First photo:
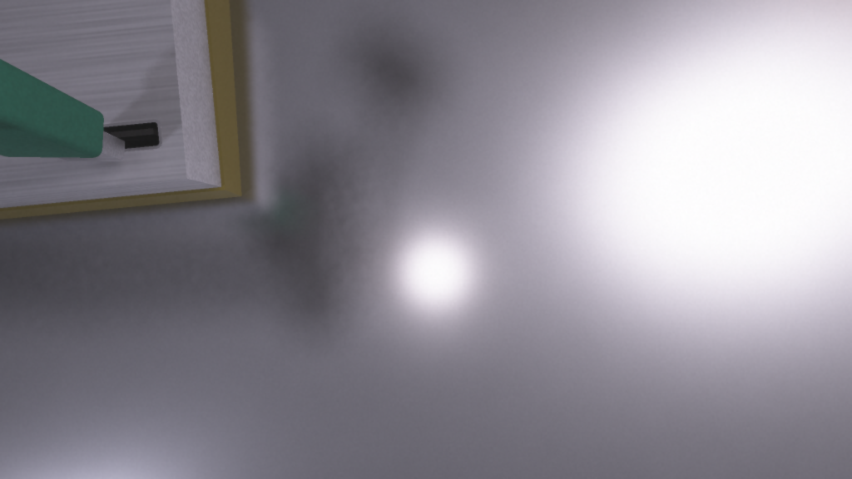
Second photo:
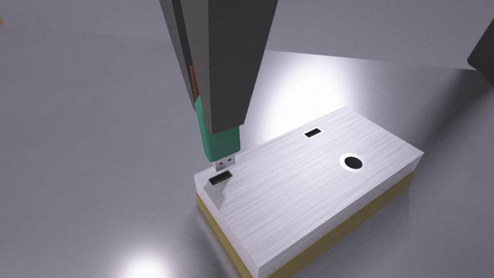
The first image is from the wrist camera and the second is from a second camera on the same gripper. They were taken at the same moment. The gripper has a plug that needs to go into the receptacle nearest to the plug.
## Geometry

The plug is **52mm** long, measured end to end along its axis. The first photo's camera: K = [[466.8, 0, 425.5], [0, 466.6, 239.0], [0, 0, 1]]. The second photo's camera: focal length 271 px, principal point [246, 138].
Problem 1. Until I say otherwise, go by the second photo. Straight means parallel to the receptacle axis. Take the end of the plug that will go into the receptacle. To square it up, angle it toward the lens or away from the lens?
Toward the lens
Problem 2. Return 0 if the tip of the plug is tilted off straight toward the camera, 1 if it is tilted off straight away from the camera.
1
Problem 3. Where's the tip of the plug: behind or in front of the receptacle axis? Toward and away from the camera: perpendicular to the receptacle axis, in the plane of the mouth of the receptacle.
behind
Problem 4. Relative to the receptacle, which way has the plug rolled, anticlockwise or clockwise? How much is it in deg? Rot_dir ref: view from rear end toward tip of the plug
clockwise, 5 deg
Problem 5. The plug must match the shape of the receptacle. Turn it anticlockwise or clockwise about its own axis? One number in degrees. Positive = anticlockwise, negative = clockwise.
5
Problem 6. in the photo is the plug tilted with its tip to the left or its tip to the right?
right
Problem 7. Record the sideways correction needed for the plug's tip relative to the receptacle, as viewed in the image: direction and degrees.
Left, 2°
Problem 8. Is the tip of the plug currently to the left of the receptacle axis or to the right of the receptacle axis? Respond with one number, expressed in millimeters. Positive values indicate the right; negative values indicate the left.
2.8
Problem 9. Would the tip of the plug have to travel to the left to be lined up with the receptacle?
yes
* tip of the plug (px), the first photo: [96, 151]
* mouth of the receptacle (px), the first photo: [130, 136]
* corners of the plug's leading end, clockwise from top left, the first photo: [67, 140], [125, 141], [124, 161], [66, 161]
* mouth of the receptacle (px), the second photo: [220, 177]
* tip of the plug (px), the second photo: [224, 165]
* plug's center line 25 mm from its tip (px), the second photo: [220, 134]
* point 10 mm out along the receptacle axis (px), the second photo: [219, 165]
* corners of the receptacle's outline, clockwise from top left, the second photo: [208, 179], [227, 170], [232, 175], [212, 185]
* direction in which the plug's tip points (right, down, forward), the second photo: [0.02, 0.69, 0.72]
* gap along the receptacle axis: 4.2 mm
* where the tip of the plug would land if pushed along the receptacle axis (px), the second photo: [224, 170]
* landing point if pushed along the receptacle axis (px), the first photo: [109, 154]
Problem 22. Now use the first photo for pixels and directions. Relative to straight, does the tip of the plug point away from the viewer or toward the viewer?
away
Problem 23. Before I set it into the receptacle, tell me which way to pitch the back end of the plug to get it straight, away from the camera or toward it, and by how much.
Away from the camera by 2°
